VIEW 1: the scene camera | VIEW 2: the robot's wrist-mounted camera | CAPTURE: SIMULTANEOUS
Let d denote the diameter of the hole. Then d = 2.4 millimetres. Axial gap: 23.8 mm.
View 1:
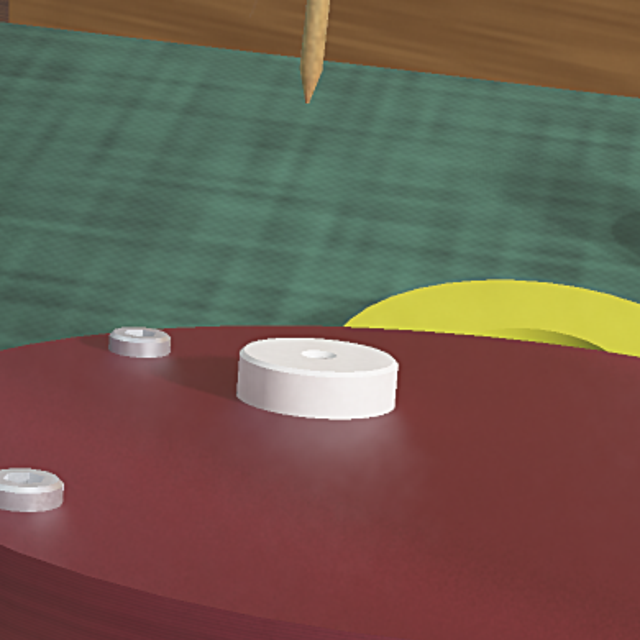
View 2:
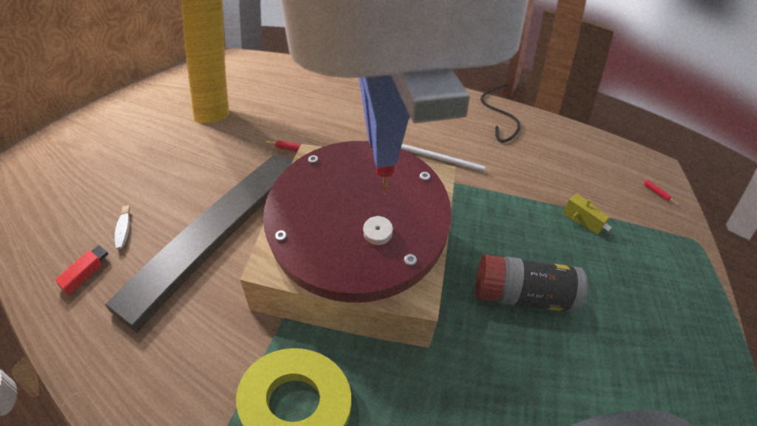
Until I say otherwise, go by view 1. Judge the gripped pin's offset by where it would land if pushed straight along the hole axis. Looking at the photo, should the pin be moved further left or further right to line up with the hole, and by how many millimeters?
Further right, 3 mm

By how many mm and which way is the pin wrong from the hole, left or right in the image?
3 mm left

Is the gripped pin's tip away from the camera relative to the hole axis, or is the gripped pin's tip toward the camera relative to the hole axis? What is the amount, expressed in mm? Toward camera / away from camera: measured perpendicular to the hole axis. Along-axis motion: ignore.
Toward, 3 mm

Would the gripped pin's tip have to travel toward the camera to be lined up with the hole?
No

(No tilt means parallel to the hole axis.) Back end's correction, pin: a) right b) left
b

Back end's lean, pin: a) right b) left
a

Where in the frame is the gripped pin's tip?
x=307, y=103

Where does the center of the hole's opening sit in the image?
x=319, y=354

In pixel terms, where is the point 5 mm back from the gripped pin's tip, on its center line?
x=313, y=48

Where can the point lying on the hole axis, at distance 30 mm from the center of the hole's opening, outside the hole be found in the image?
x=345, y=34

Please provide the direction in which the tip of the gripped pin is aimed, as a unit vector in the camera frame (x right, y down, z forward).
[-0.12, 0.96, 0.26]

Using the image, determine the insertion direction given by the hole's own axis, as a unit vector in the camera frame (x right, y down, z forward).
[-0.09, 0.97, 0.23]

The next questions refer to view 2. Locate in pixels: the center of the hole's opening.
x=378, y=227

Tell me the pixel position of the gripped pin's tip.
x=385, y=194

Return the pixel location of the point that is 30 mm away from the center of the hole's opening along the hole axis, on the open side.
x=378, y=189

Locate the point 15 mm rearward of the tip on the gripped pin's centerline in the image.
x=385, y=171

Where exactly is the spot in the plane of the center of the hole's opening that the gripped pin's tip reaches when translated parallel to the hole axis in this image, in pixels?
x=384, y=223

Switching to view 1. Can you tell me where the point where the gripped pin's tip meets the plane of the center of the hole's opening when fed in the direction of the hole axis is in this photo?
x=287, y=359
